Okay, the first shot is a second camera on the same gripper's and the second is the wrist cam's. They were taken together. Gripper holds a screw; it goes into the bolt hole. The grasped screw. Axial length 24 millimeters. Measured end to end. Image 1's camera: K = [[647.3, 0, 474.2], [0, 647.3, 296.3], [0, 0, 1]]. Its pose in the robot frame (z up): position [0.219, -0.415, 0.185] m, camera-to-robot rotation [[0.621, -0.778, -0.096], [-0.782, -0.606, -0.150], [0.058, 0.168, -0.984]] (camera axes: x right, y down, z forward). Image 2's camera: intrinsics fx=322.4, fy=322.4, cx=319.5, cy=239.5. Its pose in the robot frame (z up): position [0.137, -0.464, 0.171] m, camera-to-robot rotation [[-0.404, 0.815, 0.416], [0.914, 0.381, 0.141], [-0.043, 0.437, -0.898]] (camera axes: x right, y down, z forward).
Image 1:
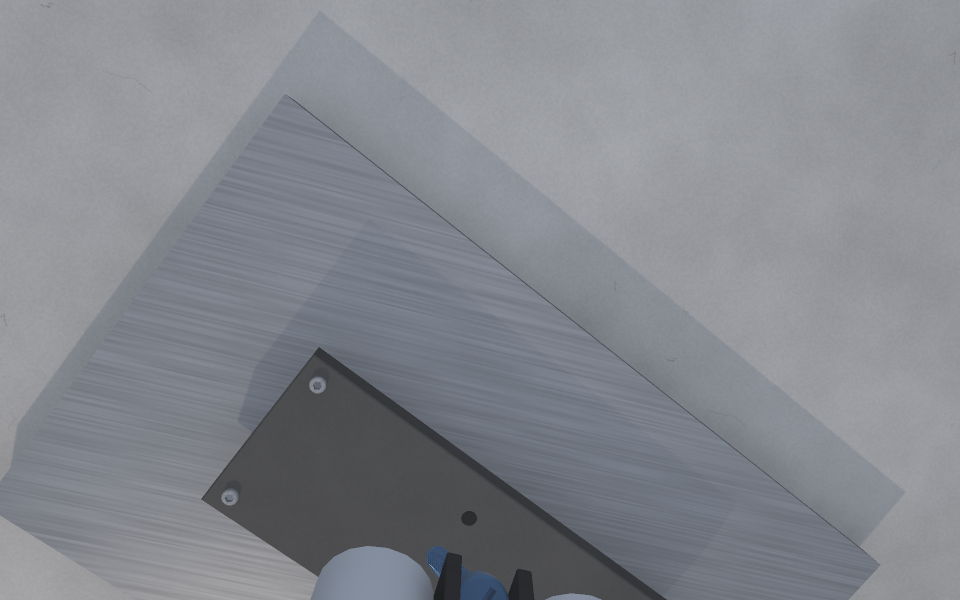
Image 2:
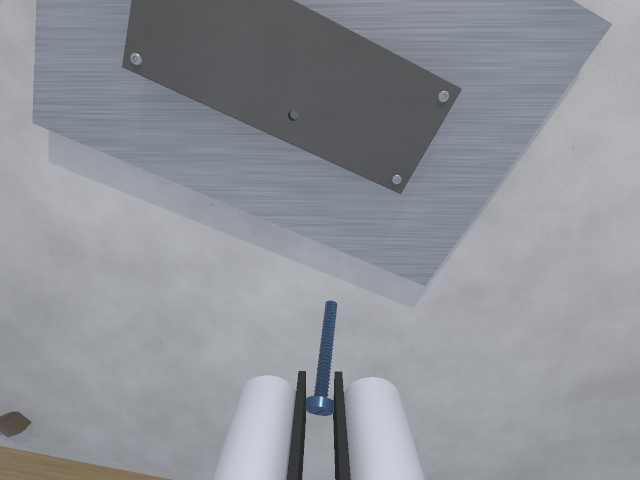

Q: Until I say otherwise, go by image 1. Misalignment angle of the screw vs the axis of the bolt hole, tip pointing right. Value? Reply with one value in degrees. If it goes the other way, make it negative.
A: -11
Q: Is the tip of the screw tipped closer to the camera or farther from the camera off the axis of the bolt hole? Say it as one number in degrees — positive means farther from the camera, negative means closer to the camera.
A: 20
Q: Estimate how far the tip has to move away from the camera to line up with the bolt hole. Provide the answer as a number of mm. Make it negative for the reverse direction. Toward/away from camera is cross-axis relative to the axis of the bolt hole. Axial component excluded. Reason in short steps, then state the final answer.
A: Tip at (437, 557), bolt hole at (469, 518)
Gap along the axis ≈ 81.6 mm
Pushed straight in, it lands at (436, 376)
Its miss has a component of 143.6 px closer to the camera
Scale that way ≈ 3.63 px/mm
Offset = 143.6 / 3.63 = 39.6 mm
Answer: 39.6
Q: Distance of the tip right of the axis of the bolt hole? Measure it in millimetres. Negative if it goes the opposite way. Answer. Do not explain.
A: -6.0
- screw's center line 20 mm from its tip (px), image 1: (471, 595)
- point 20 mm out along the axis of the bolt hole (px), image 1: (473, 561)
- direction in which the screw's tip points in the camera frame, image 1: [-0.23, 0.19, 0.95]
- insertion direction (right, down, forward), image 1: [-0.06, -0.17, 0.98]
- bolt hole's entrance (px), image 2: (292, 115)
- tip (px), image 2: (331, 303)
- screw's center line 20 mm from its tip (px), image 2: (321, 389)
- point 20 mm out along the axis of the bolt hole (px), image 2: (286, 120)
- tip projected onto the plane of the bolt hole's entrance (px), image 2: (333, 197)
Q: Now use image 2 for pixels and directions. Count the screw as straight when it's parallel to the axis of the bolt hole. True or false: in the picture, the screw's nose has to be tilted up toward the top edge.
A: False
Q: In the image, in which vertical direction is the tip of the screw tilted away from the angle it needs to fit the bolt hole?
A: Up
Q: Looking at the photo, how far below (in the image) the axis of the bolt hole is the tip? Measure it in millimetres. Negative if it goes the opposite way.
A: 35.8
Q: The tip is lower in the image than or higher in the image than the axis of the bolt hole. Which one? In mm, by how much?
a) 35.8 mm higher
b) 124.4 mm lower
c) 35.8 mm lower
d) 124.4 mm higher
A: c
